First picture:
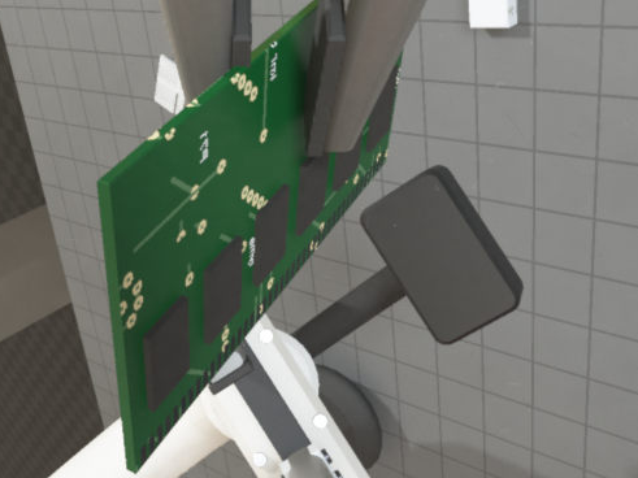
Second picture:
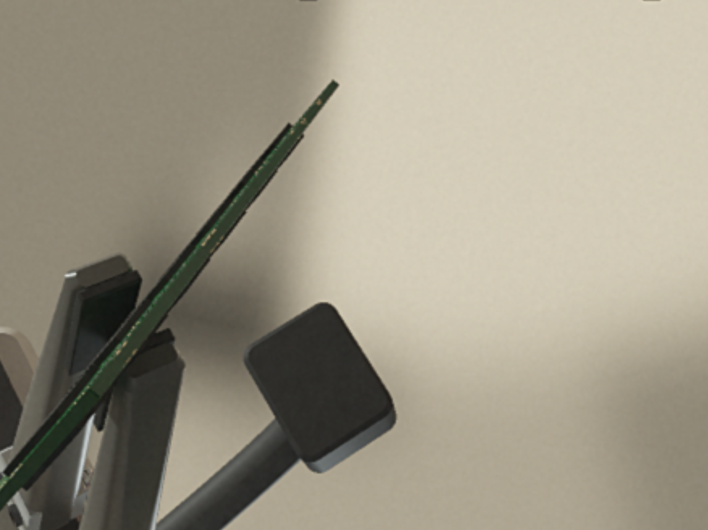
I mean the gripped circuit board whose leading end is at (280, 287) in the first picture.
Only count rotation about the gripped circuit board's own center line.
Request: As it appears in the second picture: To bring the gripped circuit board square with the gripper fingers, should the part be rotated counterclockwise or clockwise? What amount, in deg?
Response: Clockwise, 31°

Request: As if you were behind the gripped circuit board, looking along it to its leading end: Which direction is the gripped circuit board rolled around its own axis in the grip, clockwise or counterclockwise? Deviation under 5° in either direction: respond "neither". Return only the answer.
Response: Clockwise

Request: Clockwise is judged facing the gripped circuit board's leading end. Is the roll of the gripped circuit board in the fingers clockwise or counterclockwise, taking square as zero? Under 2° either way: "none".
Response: Counterclockwise

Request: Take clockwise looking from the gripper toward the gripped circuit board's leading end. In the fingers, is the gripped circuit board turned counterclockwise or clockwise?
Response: Clockwise

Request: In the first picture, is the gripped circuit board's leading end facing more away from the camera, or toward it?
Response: Away
